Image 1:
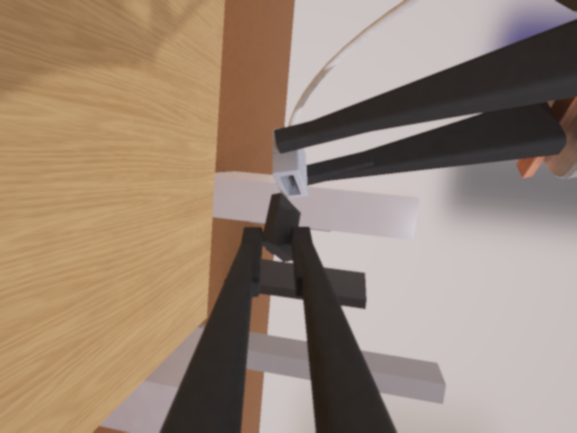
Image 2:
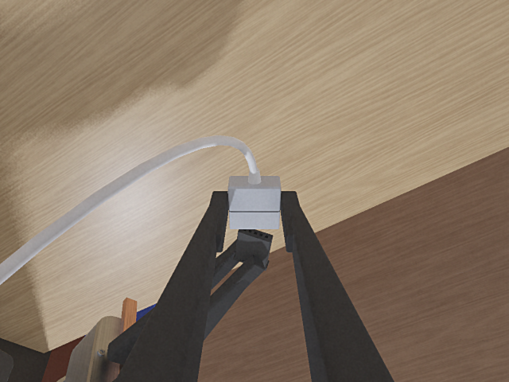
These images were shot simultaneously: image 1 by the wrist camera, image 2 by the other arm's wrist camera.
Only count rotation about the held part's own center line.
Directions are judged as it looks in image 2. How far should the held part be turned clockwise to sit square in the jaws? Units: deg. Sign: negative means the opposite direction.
-31
